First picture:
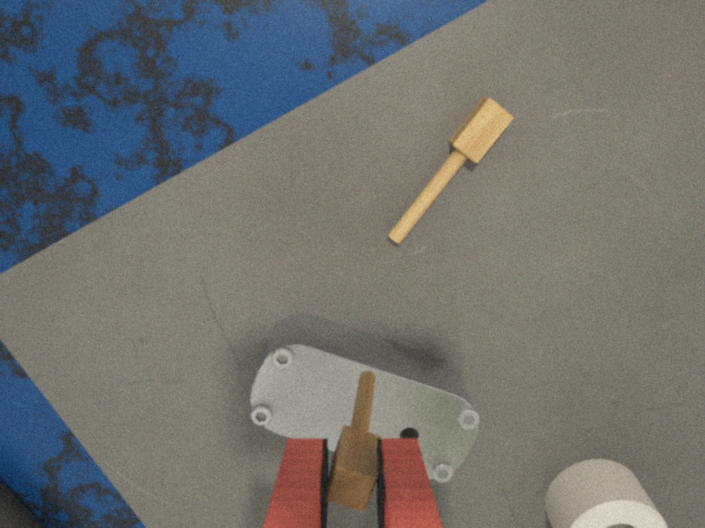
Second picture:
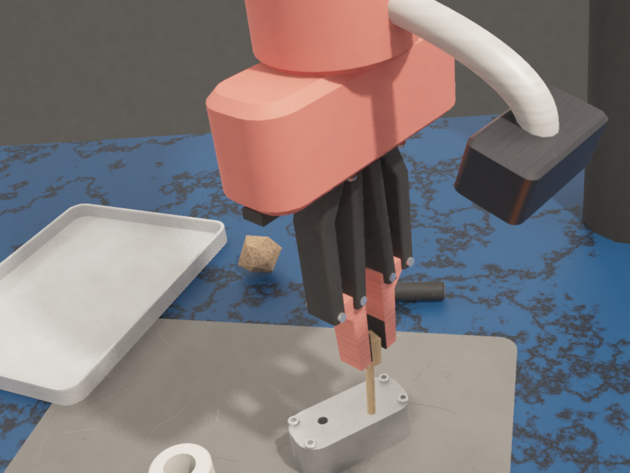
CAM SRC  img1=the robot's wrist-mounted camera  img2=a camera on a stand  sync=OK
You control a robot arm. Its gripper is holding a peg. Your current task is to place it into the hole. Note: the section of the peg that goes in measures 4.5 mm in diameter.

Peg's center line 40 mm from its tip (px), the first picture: (354, 463)
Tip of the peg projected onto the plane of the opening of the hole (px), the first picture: (366, 362)
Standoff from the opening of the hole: 10 mm
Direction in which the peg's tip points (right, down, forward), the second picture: [0.06, 0.88, 0.48]

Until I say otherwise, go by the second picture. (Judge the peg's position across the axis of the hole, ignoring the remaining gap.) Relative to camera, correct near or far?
Far
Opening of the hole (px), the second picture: (322, 420)
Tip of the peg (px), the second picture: (371, 411)
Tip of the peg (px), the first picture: (367, 377)
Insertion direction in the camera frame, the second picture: [0.13, 0.84, 0.53]
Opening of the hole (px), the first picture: (409, 436)
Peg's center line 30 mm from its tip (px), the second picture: (369, 367)

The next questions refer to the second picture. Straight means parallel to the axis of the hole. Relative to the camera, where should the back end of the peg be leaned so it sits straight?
Toward the camera

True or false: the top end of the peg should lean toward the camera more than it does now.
True
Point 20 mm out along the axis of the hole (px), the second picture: (318, 393)
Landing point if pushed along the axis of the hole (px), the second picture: (373, 424)
